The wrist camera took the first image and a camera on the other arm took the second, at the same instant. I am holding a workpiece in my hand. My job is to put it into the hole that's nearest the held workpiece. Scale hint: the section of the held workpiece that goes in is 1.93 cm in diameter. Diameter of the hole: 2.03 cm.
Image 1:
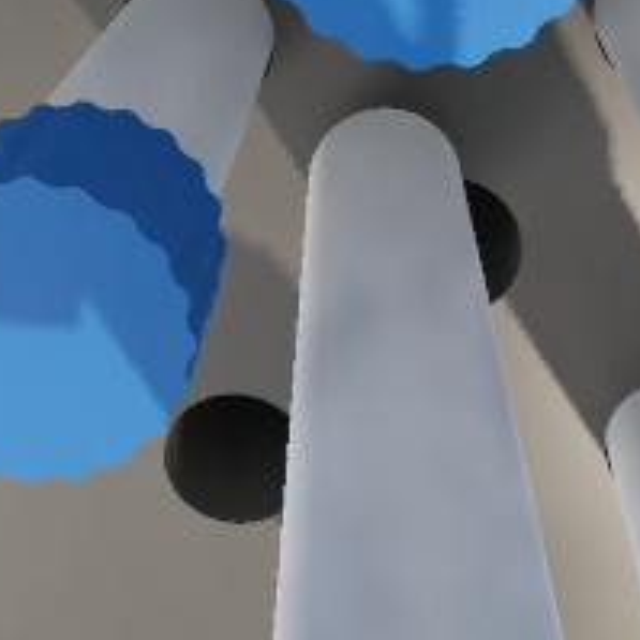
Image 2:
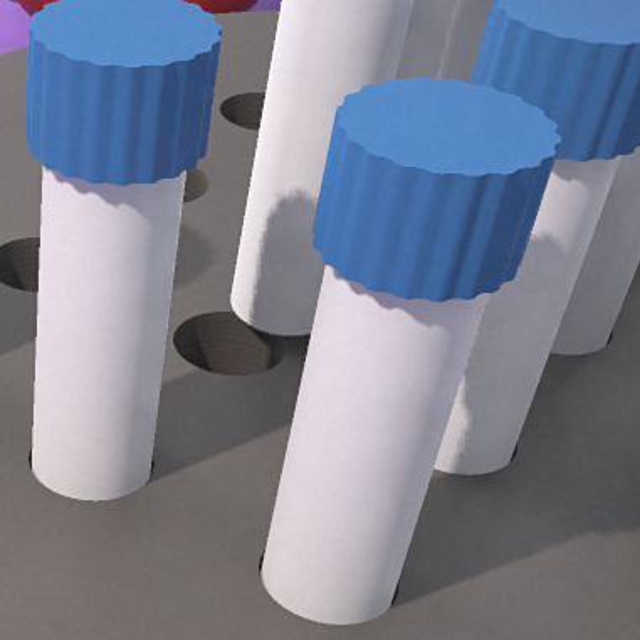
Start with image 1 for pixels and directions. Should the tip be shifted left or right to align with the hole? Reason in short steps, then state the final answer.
Tip at (384, 176), hole at (444, 248)
Gap along the axis ≈ 1.9 mm
Pushed straight in, it lands at (384, 170)
Its miss has a component of 59.1 px left
Scale that way ≈ 7.66 px/mm
Offset = 59.1 / 7.66 = 7.7 mm
=> right

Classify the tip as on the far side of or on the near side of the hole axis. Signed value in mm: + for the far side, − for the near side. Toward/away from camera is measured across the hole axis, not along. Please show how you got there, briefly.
Image 1: tip at (384, 176), hole at (444, 248)
Image 2: tip at (282, 308), hole at (229, 342)
Let g be the gap along the axis, d the offset away from image 1's camera, and s the offset to the right in image 1
s ≈ -7.7 mm
In image 1 it looks -9.3 mm out along the axis: 0.46 g + 0.89 d + 0.05 s = -9.3
In image 2 it looks 7.3 mm out along the axis: 0.84 g - 0.15 d - 0.52 s = 7.3
Solving: g = 2.0 mm, d = -11.0 mm
=> -11.0

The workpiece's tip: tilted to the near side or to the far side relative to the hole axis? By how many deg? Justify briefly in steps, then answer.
If it were straight, the workpiece would be seen about 24° from end-on
It's seen about 24° from end-on
Its rear end leans 24 - 24 = 0°
=> 0°

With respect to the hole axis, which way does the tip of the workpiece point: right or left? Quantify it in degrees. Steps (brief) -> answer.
Tip at (384, 176)
50 mm back along its center line: (401, 414)
If it were straight, that would be at (373, 414)
The difference has a component of 28.0 px right
At about 11.44 px/mm, that's 28.0 / 11.44 = 2.4 mm
Its rear end leans asin(2.4 / 50) = 3° that way, so its tip points left
=> left, 3°
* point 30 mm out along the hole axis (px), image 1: (453, 382)
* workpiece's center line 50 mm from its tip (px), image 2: (339, 36)
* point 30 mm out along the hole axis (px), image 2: (254, 186)
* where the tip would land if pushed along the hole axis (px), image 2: (281, 316)

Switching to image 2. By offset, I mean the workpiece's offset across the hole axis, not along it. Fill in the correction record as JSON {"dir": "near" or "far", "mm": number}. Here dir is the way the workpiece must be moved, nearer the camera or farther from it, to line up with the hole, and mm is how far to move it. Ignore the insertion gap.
{"dir": "near", "mm": 10.7}
